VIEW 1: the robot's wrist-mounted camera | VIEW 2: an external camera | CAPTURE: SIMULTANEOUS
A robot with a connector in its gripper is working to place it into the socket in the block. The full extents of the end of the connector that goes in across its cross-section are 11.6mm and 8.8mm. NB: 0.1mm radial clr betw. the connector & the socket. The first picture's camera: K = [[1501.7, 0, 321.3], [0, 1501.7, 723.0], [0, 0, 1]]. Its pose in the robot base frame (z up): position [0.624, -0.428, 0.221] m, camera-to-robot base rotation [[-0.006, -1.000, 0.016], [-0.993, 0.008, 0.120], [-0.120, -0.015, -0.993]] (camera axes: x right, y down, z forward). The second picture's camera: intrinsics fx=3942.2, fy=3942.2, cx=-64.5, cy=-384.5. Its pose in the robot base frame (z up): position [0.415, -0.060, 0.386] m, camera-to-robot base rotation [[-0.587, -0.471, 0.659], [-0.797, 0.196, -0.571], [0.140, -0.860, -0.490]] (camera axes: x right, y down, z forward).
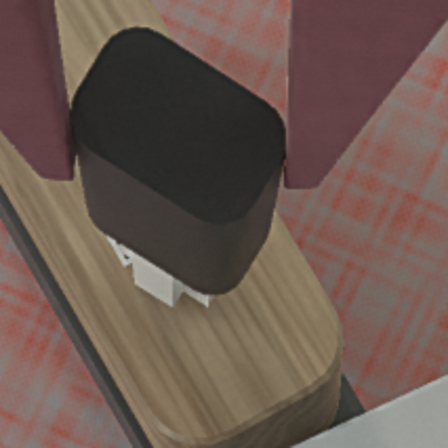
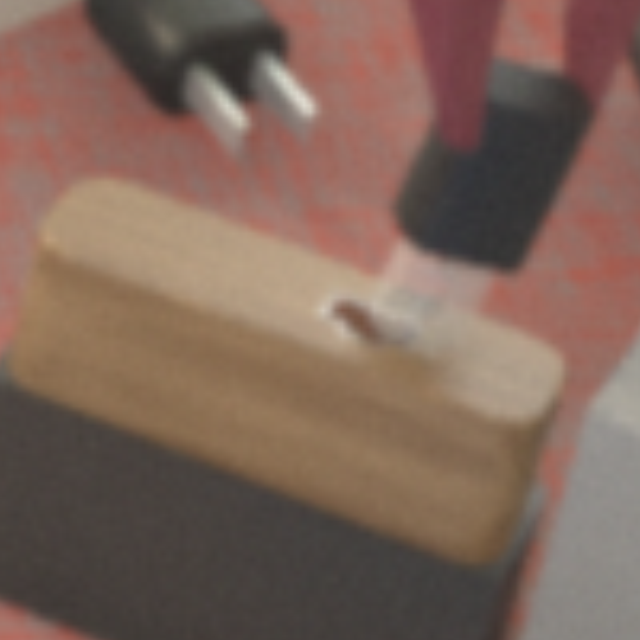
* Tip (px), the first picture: (178,254)
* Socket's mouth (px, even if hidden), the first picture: (157,217)
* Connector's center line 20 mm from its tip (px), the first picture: (179,198)
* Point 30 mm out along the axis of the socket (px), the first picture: (127,81)
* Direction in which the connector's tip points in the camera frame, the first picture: [-0.10, -0.03, 1.00]
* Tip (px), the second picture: (412,329)
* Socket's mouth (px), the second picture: (372,321)
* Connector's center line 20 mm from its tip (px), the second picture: (470,209)
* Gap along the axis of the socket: 1.1 mm
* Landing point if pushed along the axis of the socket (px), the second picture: (410,336)
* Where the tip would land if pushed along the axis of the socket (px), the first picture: (179,258)

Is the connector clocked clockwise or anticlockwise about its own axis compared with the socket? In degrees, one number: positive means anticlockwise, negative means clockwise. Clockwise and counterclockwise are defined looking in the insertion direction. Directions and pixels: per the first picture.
29

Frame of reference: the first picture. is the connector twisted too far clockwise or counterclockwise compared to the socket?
counterclockwise

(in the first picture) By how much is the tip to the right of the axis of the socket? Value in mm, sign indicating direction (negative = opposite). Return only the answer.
1.5

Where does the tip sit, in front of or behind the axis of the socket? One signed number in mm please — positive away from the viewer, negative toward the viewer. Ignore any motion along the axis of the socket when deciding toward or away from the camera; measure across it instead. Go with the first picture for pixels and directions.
-5.3

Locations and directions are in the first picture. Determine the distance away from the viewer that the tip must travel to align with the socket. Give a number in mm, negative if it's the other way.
5.3

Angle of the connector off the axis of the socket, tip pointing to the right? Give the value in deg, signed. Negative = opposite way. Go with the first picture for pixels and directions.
-3

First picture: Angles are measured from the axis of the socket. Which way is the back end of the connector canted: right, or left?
It's canted right.

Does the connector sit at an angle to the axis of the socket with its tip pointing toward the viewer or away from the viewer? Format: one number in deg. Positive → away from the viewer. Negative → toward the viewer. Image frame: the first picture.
8

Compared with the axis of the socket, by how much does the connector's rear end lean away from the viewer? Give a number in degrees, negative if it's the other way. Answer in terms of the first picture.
-8
